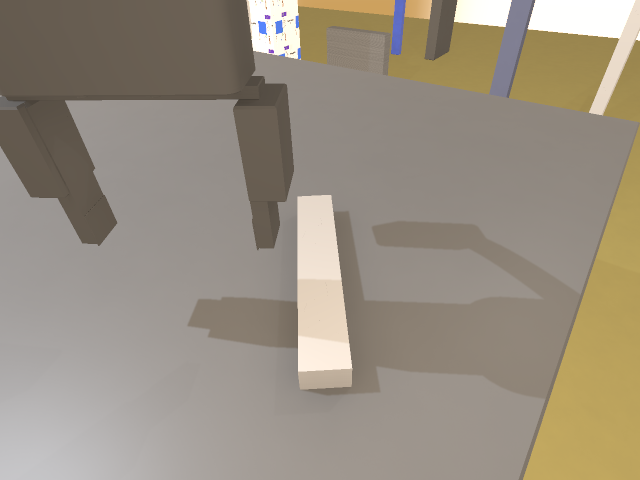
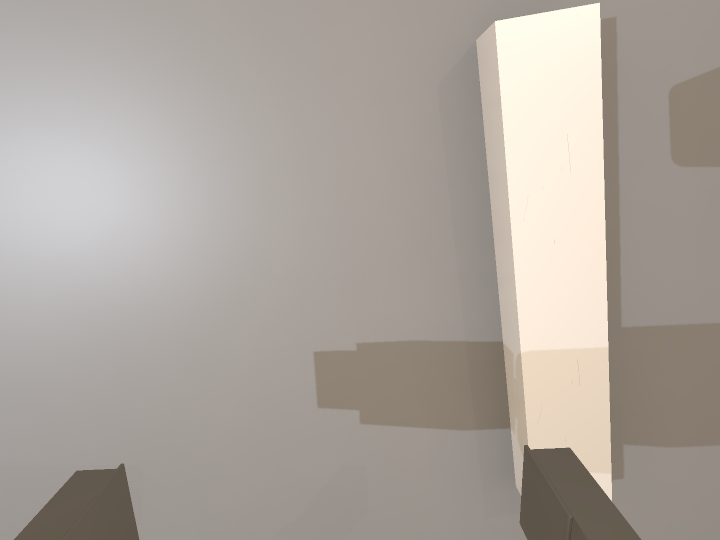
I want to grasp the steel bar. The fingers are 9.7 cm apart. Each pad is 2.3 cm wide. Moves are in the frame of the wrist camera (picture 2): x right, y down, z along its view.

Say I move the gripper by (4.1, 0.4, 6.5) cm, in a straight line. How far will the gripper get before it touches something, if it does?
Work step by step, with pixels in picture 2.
Path of the gripper's tip: (327, 493) to (441, 419)
Height above the table: 6.7 cm to 0.6 cm
After 6.1 cm, a finger hits the steel bar at (560, 396).
Answer: About 6.1 cm

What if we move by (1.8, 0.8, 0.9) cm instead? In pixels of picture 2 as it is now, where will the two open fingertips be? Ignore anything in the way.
(216, 515) and (575, 498)

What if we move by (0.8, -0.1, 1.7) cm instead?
(190, 467) and (524, 452)

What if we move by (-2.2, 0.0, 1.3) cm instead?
(77, 477) and (424, 461)

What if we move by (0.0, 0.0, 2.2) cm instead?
(172, 462) and (493, 447)
